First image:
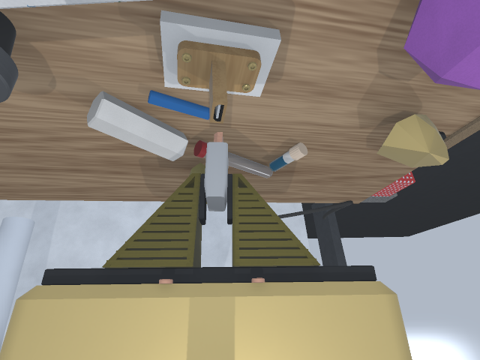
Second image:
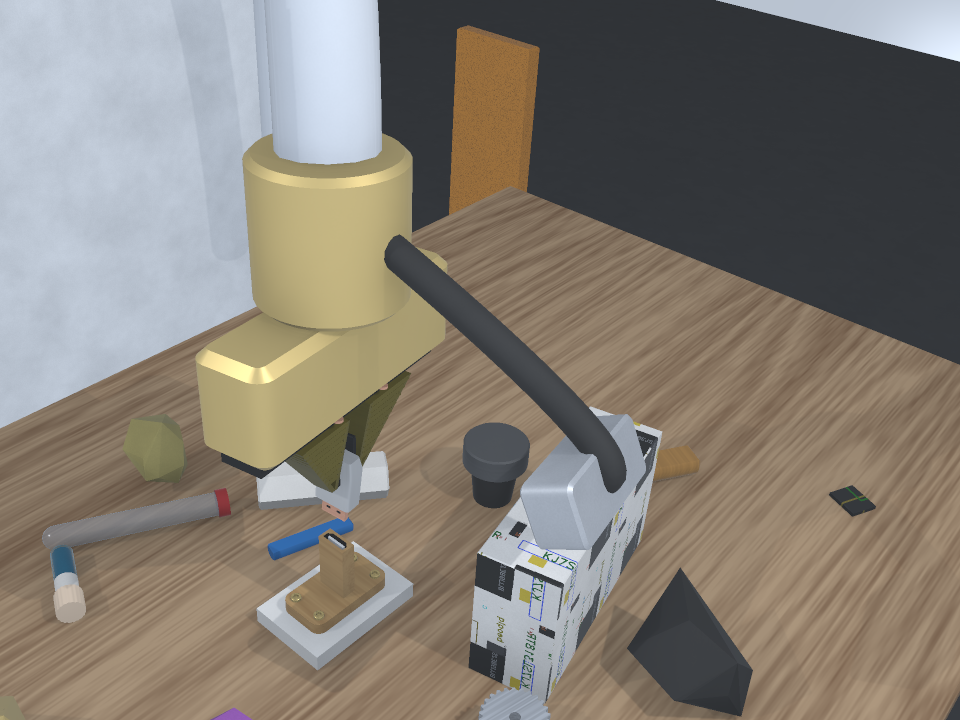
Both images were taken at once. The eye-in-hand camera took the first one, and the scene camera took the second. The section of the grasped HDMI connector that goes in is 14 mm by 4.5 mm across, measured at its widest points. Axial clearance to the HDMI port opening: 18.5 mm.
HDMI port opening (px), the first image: (218, 113)
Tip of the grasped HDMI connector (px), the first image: (218, 140)
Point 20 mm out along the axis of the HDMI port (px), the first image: (219, 142)
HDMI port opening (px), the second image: (336, 540)
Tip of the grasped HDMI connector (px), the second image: (335, 513)
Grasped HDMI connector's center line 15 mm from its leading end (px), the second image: (337, 490)
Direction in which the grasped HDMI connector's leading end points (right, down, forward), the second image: [-0.14, 0.83, 0.55]
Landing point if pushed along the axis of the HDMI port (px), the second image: (336, 540)
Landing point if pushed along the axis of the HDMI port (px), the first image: (218, 113)
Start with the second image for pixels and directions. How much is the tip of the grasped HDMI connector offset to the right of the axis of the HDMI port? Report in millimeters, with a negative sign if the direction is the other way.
0
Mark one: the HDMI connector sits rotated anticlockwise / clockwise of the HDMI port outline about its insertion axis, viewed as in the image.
anticlockwise
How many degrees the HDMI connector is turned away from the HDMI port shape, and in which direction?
10° counterclockwise
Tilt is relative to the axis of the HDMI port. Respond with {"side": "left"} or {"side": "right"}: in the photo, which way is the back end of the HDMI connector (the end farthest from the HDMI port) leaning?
{"side": "right"}
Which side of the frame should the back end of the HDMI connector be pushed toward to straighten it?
Left
